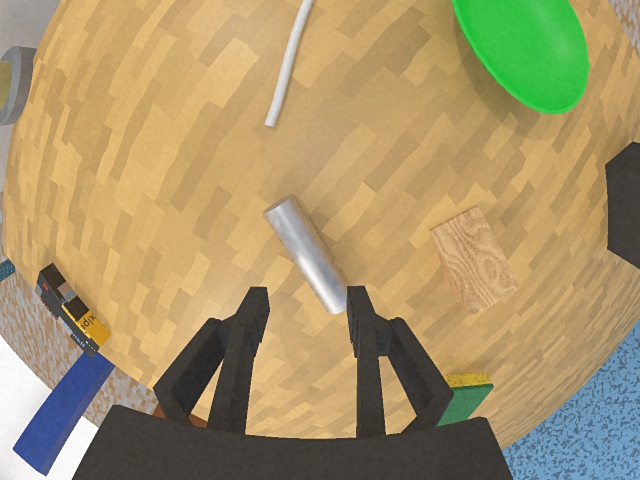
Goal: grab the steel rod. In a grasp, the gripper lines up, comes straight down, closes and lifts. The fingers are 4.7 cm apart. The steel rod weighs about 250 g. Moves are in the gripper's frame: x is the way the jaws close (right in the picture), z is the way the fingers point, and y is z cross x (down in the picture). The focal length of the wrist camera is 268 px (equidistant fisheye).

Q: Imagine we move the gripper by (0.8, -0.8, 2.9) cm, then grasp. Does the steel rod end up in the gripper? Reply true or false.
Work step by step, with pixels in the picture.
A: Open fingertips: (286, 265) and (355, 264)
Their height above the table: 0.6 cm
Way in: clear.
The fingers overlap it by 1.7 cm from their tips.
Width at the pads: 3.3 cm
Once gripped, the pads press on it head-on.
Weight: about 250 g
Center of mass: (311, 257), 0.9 cm horizontally from the middle of where it's gripped
The pads can hold that.
Answer: true
